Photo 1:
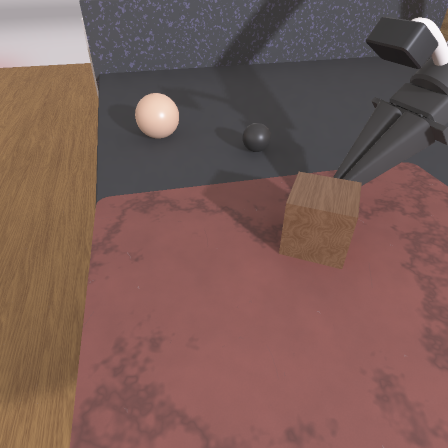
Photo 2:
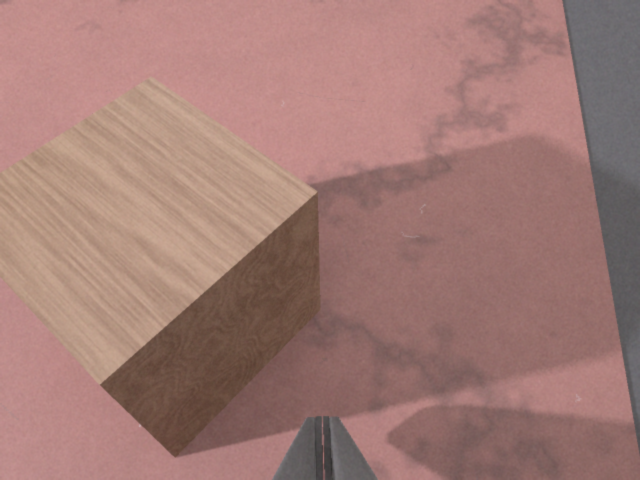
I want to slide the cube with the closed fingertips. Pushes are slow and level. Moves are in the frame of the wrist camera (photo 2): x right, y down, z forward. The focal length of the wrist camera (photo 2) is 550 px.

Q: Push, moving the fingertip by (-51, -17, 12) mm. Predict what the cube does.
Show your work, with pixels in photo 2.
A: The push goes from (322, 430) to (139, 352).
In photo 2, it goes mostly left.
The center of mass is at (163, 269). Projected to the push's height, it's at (177, 298).
The push's line passes below the center of mass.
Pushing left, below the center of mass, turns it clockwise.
Answer: It slides, and turns clockwise by about 30° (seen from above).

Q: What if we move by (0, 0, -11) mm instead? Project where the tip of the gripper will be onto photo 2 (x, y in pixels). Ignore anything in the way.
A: (322, 446)
